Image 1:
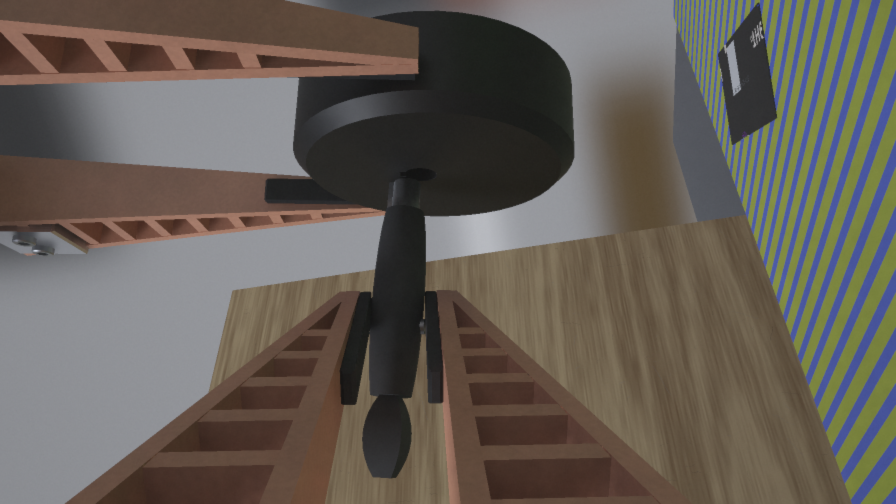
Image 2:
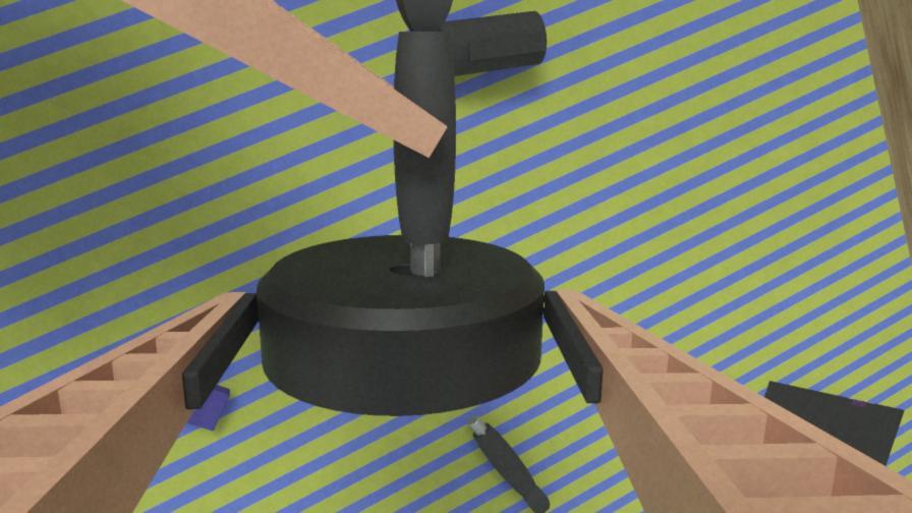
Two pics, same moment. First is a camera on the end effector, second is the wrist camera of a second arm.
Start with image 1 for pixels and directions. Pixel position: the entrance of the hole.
(420, 174)

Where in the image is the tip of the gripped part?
(407, 183)

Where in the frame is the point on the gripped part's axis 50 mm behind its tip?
(385, 461)

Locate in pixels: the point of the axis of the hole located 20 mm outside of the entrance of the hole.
(417, 280)

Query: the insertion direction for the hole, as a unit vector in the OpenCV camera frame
[0.02, -0.96, 0.29]

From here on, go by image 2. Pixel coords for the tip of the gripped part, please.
(425, 271)

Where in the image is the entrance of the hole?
(406, 269)

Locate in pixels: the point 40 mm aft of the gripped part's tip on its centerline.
(424, 26)

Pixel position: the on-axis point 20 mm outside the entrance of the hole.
(404, 154)

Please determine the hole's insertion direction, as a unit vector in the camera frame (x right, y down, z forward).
[-0.01, 0.96, 0.27]

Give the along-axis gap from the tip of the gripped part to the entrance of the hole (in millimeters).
0.3 mm

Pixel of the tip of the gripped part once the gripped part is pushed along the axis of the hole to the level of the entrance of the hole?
(425, 273)

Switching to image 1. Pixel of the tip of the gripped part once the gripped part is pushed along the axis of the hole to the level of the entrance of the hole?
(407, 181)

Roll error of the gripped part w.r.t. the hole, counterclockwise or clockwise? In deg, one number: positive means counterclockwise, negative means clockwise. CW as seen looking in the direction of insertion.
11

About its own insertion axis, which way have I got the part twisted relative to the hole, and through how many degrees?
Counterclockwise, through 11 degrees.

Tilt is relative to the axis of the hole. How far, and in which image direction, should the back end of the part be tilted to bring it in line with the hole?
2° to the right

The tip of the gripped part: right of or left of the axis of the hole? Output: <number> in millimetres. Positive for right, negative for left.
-2.4

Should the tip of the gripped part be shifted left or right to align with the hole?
right

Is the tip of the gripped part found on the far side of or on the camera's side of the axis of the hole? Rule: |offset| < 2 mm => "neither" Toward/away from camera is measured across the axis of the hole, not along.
far side
